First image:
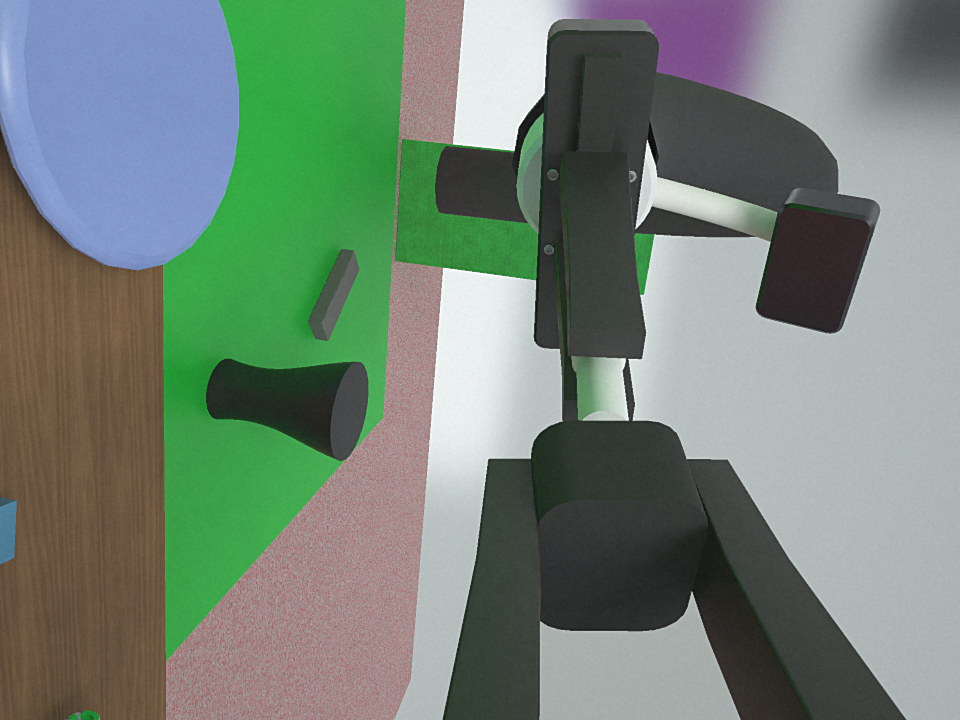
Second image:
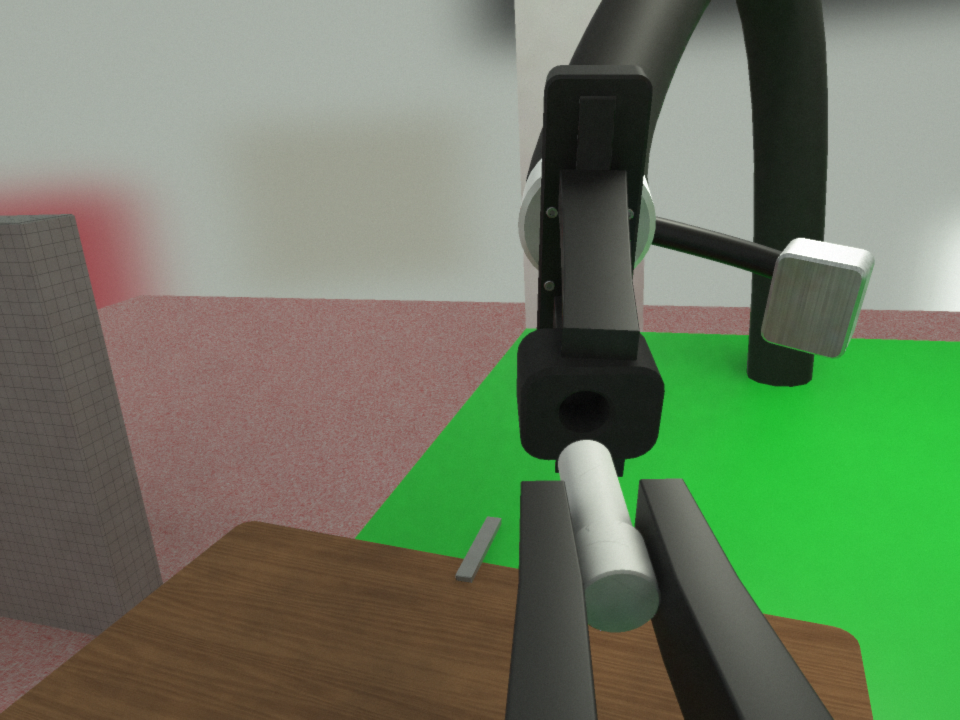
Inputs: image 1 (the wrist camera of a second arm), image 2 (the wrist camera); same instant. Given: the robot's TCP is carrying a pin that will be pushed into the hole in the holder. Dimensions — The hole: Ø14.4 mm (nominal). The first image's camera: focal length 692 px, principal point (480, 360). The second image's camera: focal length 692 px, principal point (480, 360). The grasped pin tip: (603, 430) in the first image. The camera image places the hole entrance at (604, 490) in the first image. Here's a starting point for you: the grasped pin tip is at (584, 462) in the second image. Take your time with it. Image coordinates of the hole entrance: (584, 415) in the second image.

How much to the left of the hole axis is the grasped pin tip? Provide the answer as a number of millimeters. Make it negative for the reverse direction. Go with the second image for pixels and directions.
+2.6

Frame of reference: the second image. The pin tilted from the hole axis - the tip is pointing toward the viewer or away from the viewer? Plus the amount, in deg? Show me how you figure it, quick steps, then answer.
Tip at (584, 462)
30 mm back along its center line: (605, 545)
If it were straight, that would be at (603, 554)
The difference has a component of 8.0 px toward the viewer
At about 3.44 px/mm, that's 8.0 / 3.44 = 2.3 mm
Its back end leans asin(2.3 / 30) = 4° that way, so its tip points away from the viewer
=> 4 degrees away

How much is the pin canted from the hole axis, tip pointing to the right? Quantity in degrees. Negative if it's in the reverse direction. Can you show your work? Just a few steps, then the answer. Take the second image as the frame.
Tip at (584, 462)
30 mm back along its center line: (605, 545)
If it were straight, that would be at (603, 554)
The difference has a component of 3.4 px to the right
At about 4.85 px/mm, that's 3.4 / 4.85 = 0.7 mm
Its back end leans asin(0.7 / 30) = 1° that way, so its tip points to the left
=> -1

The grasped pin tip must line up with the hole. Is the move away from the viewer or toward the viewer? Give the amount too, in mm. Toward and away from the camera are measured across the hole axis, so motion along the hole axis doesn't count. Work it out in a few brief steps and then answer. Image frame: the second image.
The second image: tip at (584, 462), hole at (584, 415)
The first image: tip at (603, 430), hole at (604, 490)
Let g be the gap along the axis, d the offset away from the second image's camera, and s the offset to the right in the second image
s ≈ -2.6 mm
In the second image it looks 11.4 mm out along the axis: 0.59 g + 0.81 d + 0.01 s = 11.4
In the first image it looks 2.7 mm across the axis (right is positive): -0.9 d + 0.44 s = 2.7
Solving: g = 25.2 mm, d = -4.3 mm
=> 4.3 mm away
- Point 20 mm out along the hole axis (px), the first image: (593, 432)
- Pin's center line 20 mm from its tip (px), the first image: (600, 384)
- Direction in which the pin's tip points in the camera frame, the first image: [-0.09, 0.57, -0.82]
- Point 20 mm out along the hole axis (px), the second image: (595, 460)
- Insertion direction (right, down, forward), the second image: [0.00, -0.51, 0.86]
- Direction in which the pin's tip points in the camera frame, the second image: [0.00, -0.44, 0.90]
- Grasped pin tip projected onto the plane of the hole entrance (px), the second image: (572, 404)
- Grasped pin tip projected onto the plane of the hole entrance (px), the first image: (618, 501)

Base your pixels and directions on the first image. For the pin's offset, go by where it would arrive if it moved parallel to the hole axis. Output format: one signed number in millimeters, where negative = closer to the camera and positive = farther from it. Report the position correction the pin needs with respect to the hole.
-4.3

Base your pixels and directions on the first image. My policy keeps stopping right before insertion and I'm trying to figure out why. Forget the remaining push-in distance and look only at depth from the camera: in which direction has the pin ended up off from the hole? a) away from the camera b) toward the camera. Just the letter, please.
a
